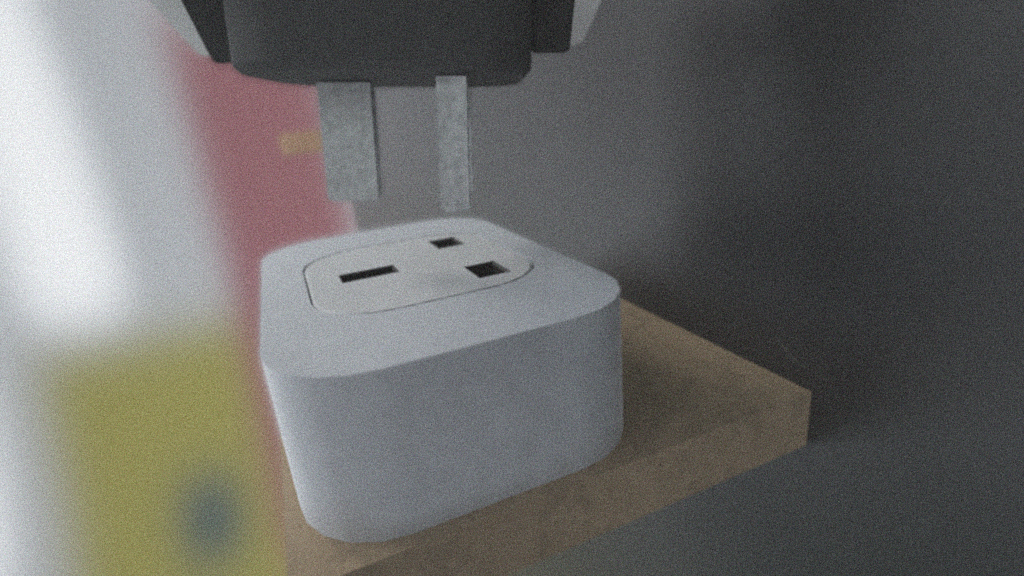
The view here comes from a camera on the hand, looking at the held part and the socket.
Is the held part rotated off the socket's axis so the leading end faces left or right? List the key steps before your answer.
Leading end at x=402, y=199
20 mm back along its center line: x=394, y=69
If it were straight, that would be at x=381, y=69
The difference has a component of 12.2 px right
At about 6.6 px/mm, that's 12.2 / 6.6 = 1.8 mm
Its rear end leans asin(1.8 / 20) = 5° that way, so its leading end points left
Answer: Left
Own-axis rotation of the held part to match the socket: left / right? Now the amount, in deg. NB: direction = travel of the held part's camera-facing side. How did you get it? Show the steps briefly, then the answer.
Across its leading end, its midline runs from x=331, y=200 to x=471, y=198
Matched to the socket, that would run from x=329, y=203 to x=467, y=195
So it's rolled about 21° left
Answer: Right, 21 degrees
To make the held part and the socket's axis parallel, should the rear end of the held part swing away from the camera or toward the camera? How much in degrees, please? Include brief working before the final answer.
If it were straight, the held part would be seen about 81° from end-on
It's seen about 83° from end-on
Its rear end leans 83 - 81 = 2° away from the camera, so its leading end points toward the camera
Answer: Toward, 2 degrees
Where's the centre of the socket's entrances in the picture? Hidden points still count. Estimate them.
x=412, y=264
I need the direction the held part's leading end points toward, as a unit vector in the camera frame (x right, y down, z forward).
[0.00, 0.96, 0.29]
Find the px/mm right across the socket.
5.9
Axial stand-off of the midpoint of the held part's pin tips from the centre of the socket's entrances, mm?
11.3 mm
